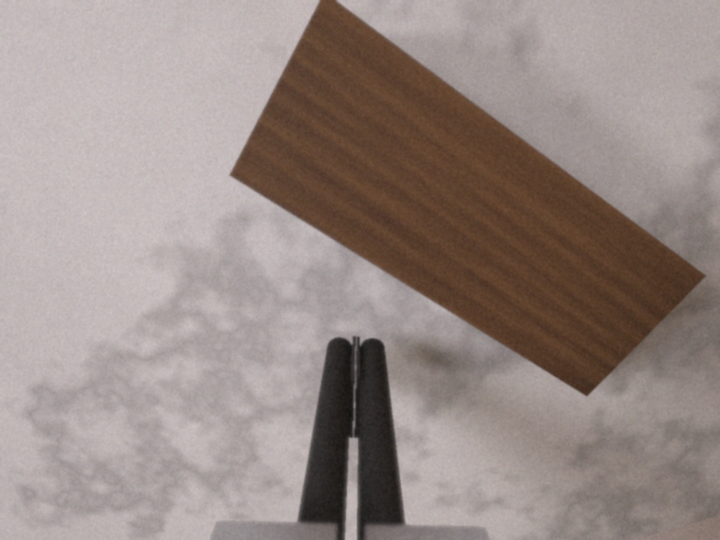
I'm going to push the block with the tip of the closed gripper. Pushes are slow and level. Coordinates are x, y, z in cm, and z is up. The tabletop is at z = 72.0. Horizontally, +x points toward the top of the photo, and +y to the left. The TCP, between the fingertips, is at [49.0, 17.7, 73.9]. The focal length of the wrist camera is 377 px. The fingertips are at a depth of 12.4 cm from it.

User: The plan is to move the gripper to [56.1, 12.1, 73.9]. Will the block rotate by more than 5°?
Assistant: Yes

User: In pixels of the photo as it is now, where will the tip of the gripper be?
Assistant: [562, 132]

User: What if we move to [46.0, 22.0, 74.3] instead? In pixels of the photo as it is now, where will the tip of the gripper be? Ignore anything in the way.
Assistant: [231, 446]

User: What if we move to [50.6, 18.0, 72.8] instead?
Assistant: [348, 303]

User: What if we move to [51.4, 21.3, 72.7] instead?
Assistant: [249, 281]

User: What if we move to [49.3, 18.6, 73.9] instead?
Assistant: [328, 354]

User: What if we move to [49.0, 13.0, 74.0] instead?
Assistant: [499, 364]

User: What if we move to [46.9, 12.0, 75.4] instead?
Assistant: [541, 447]

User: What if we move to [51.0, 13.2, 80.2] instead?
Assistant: [639, 473]

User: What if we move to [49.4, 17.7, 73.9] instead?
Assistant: [355, 351]
